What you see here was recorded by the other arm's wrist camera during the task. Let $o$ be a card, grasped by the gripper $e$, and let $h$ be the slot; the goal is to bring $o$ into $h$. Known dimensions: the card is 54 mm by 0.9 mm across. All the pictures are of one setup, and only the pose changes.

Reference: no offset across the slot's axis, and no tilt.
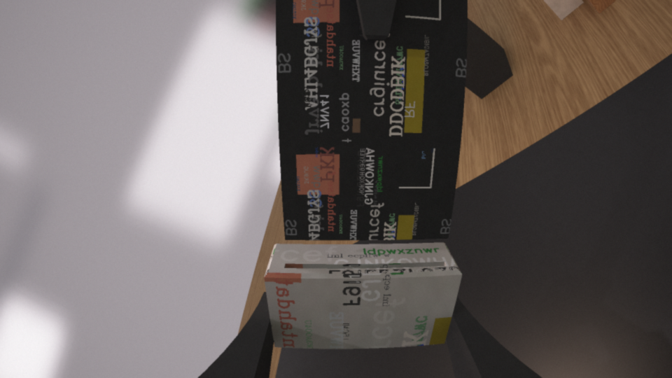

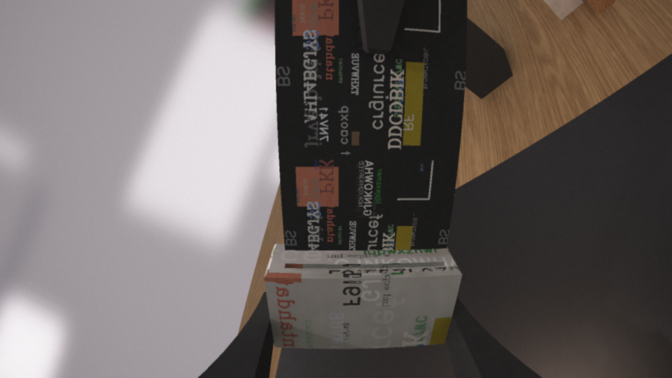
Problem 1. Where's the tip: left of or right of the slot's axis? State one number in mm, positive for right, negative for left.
0
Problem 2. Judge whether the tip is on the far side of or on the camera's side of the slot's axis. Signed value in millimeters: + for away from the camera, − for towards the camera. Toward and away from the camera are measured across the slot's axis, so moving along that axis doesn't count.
0
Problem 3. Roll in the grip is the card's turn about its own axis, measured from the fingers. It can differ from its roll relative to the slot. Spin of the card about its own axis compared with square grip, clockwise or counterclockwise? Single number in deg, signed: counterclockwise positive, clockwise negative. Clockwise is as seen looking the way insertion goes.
-6.3
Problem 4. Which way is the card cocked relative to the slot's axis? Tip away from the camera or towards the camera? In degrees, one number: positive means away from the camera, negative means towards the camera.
0.0
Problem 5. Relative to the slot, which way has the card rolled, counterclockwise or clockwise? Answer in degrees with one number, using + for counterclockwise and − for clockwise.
0.0
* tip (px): (367, 250)
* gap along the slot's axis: 7 mm

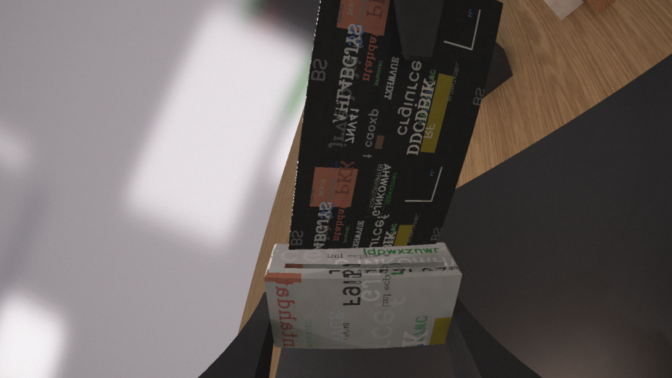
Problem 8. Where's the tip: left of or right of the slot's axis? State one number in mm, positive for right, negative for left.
0
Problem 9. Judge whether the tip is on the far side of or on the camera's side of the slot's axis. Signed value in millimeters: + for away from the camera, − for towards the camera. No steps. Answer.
2
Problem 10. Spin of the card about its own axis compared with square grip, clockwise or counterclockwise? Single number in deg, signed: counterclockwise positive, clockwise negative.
15.4
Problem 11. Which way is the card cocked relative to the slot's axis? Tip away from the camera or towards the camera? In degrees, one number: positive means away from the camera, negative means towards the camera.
4.4
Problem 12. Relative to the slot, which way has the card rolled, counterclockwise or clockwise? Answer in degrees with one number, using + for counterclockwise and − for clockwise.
14.9
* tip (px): (368, 247)
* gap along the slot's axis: 6 mm

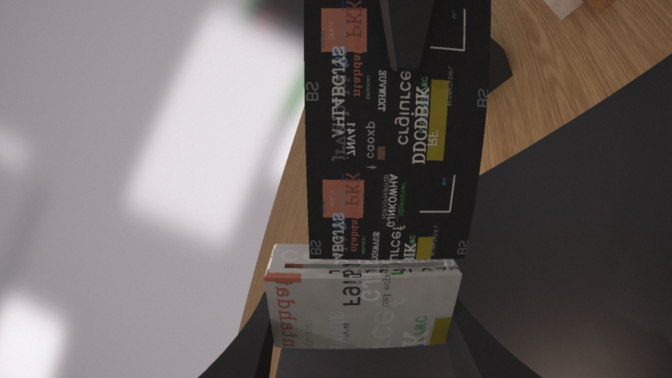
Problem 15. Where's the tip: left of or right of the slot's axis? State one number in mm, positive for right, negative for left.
7
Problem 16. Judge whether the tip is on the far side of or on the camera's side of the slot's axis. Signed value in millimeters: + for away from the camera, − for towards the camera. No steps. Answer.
2
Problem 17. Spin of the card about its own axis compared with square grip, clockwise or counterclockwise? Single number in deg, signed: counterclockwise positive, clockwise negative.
-9.6
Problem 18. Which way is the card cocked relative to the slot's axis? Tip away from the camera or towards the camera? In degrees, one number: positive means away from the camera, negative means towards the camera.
0.0
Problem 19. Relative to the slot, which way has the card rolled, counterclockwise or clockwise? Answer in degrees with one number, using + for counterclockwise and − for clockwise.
-2.1
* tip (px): (389, 259)
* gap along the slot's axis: 2 mm

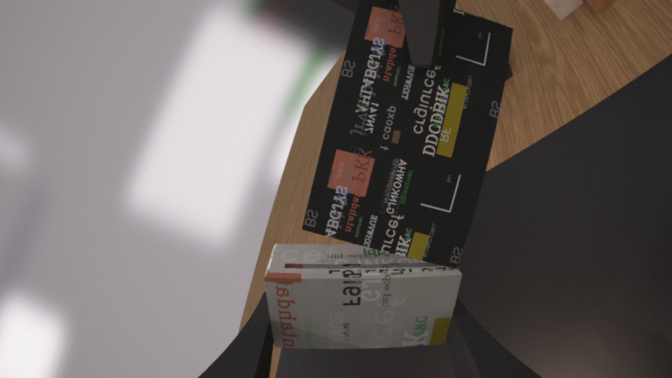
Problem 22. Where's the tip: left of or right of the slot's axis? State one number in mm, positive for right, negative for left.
4
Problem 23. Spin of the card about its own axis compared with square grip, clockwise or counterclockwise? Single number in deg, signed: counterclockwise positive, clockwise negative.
22.4
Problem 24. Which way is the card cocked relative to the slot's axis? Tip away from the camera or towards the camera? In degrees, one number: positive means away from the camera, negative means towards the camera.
-15.4
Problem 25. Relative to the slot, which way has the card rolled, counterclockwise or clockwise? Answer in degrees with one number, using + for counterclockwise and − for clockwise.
-8.0
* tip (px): (380, 250)
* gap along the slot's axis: 6 mm

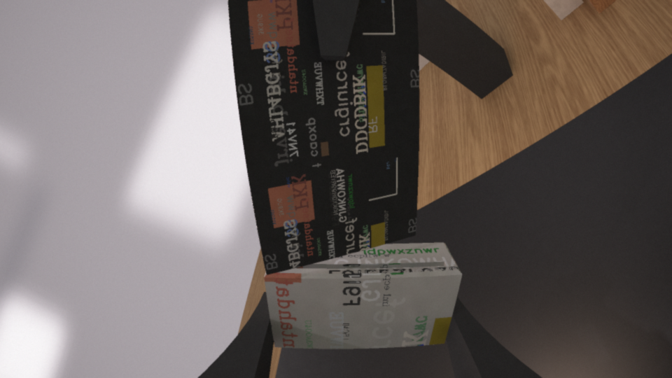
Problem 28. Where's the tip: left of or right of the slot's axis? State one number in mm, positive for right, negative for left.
-7
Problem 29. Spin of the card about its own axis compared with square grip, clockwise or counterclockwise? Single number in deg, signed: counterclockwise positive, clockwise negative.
24.1
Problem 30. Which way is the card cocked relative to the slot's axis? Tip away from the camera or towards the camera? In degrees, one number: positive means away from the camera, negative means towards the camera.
2.2
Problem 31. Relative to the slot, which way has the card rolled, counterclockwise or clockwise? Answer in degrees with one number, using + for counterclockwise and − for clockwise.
20.8
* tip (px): (345, 254)
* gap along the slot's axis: 4 mm

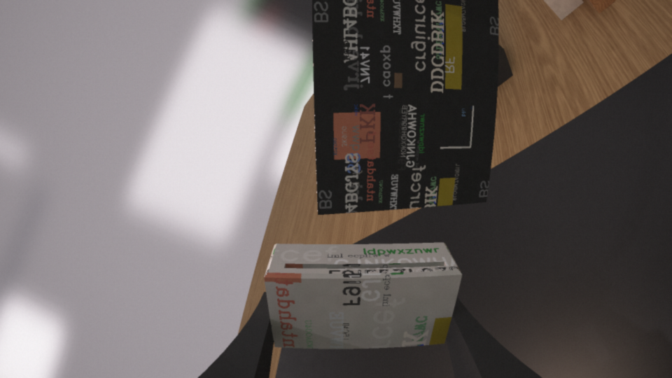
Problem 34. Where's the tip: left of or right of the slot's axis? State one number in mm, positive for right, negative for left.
12
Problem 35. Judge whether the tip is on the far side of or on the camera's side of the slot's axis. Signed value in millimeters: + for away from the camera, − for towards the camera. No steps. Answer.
-3
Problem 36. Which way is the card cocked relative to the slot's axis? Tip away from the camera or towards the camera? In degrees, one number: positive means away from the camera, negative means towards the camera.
-1.0
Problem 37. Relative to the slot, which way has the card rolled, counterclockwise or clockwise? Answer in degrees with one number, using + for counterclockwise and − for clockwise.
7.4
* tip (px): (408, 208)
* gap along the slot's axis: 24 mm

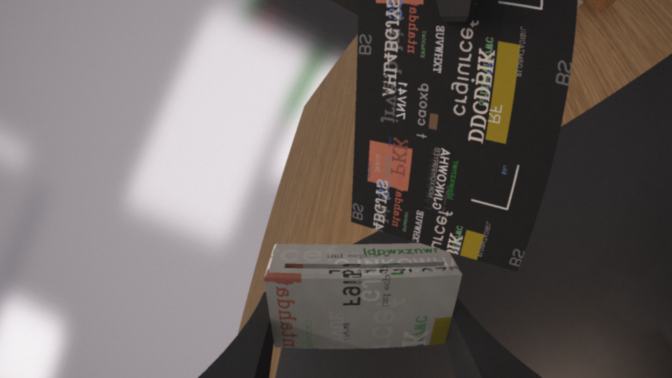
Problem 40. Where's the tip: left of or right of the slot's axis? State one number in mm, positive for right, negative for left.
20
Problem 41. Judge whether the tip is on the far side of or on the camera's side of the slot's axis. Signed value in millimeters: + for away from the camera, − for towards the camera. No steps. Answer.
-7
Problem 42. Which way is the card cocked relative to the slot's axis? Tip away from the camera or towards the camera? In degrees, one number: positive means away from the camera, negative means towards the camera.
5.3
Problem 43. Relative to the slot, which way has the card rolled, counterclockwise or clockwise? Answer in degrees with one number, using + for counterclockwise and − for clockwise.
-30.3
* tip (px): (431, 246)
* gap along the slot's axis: 14 mm
